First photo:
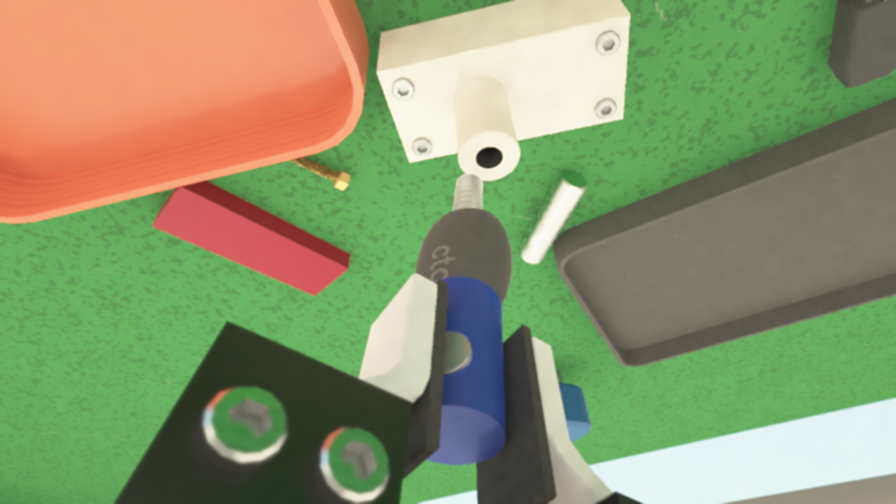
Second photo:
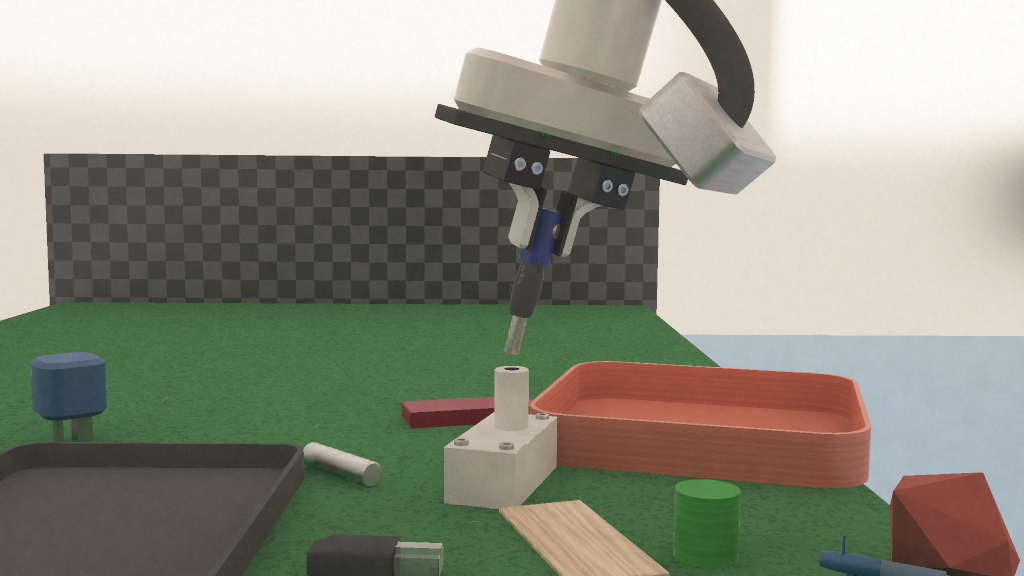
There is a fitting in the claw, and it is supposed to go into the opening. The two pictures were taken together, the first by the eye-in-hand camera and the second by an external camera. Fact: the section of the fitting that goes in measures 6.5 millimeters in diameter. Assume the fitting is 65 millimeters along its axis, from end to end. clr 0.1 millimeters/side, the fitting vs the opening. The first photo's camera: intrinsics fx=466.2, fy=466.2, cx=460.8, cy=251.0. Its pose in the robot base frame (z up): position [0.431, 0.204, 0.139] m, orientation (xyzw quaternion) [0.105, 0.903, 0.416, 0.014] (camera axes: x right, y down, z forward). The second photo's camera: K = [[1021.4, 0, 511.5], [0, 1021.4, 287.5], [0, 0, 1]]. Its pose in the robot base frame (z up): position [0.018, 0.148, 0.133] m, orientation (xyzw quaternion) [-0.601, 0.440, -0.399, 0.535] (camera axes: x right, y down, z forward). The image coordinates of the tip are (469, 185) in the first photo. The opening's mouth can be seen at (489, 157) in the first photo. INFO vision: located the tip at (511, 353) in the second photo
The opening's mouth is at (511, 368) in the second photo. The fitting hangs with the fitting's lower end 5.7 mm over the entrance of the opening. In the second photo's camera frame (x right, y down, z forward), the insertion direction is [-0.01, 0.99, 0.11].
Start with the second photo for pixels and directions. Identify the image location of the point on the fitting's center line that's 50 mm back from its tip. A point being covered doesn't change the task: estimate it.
(538, 242)
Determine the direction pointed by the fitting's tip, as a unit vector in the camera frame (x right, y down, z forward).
[-0.24, 0.97, 0.11]
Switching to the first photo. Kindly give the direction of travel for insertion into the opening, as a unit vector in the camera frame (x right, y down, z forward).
[-0.06, -0.75, 0.65]
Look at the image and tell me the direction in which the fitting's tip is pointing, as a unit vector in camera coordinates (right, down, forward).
[0.05, -0.61, 0.79]
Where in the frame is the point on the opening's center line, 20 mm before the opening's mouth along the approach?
(498, 216)
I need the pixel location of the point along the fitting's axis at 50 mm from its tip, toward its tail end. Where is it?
(457, 348)
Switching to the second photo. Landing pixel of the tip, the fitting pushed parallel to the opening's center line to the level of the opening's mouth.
(511, 366)
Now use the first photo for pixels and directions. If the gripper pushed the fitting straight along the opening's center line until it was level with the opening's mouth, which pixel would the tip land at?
(467, 169)
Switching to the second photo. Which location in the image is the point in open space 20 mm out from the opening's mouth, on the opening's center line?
(512, 322)
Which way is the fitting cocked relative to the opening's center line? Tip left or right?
Left
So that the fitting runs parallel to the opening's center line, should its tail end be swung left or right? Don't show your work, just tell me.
Left
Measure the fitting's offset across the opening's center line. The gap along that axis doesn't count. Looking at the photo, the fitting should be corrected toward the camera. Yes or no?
Yes
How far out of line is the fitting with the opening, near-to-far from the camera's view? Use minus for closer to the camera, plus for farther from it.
+6 mm
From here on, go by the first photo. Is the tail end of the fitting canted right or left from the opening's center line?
Left
